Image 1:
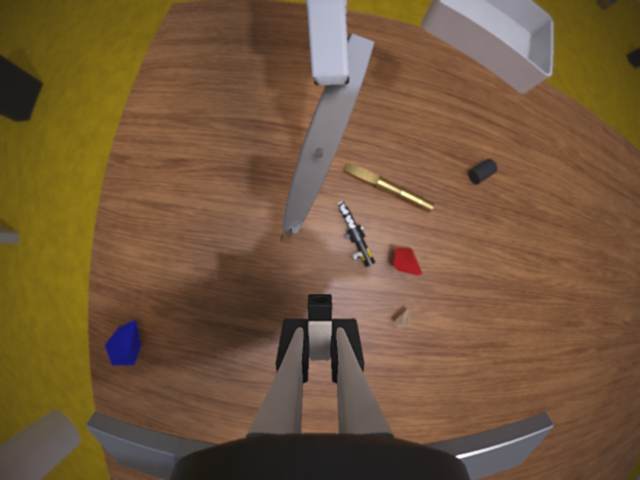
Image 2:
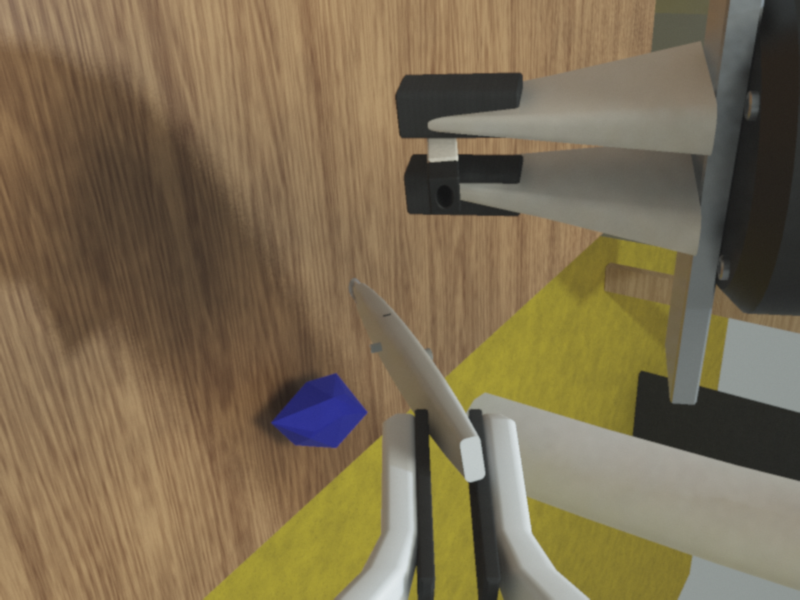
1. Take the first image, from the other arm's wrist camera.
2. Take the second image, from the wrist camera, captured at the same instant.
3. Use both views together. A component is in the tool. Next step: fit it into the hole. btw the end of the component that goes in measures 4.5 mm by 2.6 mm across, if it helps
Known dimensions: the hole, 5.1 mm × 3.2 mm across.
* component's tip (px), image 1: (285, 240)
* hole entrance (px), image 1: (320, 299)
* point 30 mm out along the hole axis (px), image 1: (320, 217)
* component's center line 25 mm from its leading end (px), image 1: (304, 188)
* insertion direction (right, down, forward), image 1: [0.00, 0.86, 0.50]
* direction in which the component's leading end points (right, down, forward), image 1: [-0.31, 0.64, 0.71]
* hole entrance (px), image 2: (444, 196)
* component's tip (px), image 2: (355, 288)
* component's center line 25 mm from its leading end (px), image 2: (382, 328)
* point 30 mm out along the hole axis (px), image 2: (448, 286)
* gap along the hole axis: 11.7 mm
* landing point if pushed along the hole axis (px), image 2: (359, 255)
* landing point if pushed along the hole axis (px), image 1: (287, 267)
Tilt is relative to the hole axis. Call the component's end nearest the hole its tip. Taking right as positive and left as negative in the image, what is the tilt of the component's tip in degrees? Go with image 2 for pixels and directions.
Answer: -14.2°
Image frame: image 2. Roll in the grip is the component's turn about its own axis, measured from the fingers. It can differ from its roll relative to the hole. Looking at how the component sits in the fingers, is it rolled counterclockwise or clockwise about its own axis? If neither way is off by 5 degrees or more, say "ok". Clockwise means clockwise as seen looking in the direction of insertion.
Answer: counterclockwise
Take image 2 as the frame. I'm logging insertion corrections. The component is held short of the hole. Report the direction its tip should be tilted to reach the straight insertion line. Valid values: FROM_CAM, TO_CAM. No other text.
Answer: TO_CAM
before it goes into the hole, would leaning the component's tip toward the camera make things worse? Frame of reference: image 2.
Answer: no
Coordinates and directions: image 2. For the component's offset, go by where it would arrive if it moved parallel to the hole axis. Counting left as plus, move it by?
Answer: -16.8 mm
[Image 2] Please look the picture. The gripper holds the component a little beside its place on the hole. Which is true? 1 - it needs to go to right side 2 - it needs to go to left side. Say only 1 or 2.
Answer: 1
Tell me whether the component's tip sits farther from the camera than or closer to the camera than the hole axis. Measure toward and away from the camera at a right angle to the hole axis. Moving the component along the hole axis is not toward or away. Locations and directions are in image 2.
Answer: farther
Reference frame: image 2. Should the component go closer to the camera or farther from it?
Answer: Closer
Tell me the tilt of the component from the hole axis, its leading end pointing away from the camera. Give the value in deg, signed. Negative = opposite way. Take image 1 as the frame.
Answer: +18.9
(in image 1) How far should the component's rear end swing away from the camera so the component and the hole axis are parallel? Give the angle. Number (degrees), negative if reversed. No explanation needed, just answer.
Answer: +18.9
